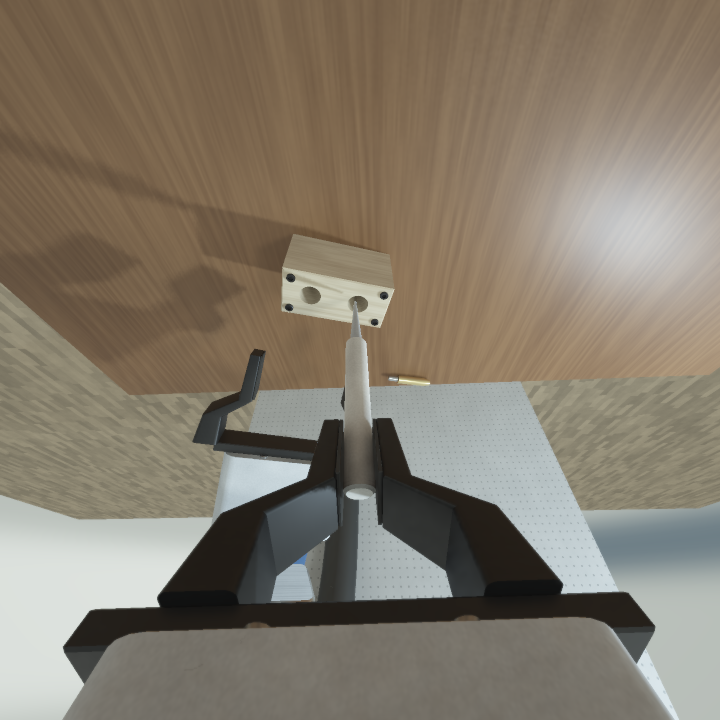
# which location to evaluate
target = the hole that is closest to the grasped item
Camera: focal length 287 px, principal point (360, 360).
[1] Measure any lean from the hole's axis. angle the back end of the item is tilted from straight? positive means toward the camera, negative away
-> +5.9°
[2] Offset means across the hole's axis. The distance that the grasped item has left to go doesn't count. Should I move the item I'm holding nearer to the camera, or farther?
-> I should move it farther.
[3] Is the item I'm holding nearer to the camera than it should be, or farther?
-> It's nearer than it should be.
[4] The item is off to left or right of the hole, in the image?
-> Left
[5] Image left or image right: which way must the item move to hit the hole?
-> Image right
